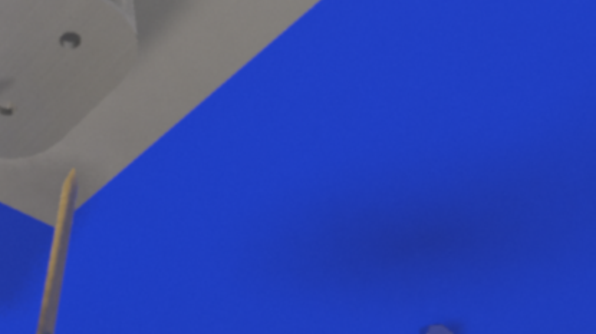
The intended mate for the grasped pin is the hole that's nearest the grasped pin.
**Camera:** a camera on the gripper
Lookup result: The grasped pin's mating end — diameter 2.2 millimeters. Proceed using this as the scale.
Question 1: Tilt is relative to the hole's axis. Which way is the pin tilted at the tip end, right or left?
Right

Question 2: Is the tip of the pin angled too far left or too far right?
Too far right

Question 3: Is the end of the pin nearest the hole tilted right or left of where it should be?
right

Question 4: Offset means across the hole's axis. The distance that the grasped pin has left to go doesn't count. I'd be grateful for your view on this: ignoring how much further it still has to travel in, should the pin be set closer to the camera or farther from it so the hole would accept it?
farther

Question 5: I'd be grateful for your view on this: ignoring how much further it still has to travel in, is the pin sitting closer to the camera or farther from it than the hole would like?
closer

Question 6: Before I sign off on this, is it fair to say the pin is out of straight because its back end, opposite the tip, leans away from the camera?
Yes
